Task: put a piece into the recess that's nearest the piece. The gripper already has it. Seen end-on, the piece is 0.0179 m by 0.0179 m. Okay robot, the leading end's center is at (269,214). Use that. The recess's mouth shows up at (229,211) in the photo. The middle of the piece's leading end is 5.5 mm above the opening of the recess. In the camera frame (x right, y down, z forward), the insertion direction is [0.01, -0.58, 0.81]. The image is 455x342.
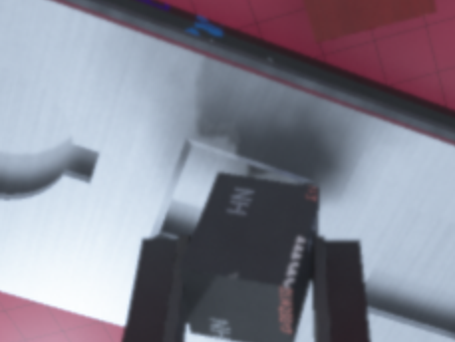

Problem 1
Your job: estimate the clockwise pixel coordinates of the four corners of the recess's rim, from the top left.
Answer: (191,147), (303,185), (262,269), (157,236)
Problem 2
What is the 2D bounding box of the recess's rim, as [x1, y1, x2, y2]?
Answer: [157, 147, 303, 269]
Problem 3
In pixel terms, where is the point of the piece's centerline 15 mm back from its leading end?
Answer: (248,279)
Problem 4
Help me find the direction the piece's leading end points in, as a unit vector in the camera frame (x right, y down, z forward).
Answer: [0.22, -0.72, 0.66]
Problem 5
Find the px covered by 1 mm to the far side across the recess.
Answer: 4.4
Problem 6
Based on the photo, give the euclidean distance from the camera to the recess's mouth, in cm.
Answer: 16.2 cm
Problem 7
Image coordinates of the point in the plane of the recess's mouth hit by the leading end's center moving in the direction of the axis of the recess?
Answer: (270,197)
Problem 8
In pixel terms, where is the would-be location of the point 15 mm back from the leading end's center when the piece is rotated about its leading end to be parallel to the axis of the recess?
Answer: (266,268)
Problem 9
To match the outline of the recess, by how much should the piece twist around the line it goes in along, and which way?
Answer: Clockwise, 21°.
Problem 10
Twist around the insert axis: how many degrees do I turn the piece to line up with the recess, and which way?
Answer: 21°, clockwise
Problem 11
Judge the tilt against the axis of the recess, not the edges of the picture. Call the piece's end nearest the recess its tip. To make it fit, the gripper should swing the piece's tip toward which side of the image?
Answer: Left
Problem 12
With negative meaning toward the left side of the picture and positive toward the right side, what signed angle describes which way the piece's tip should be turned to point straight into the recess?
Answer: -11°
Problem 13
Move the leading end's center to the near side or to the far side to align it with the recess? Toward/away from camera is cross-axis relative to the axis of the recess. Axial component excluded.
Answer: far side
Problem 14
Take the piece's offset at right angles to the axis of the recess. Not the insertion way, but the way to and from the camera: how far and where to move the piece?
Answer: 4.1 mm farther from the camera
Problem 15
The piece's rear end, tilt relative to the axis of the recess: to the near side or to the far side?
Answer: far side
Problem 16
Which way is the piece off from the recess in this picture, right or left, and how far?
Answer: Right, 7.4 mm
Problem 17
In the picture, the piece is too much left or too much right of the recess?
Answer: Too much right
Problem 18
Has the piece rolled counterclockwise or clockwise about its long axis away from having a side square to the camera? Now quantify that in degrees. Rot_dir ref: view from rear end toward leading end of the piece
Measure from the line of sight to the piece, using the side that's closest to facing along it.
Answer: 14° counterclockwise
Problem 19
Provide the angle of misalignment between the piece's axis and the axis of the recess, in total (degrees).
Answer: 17
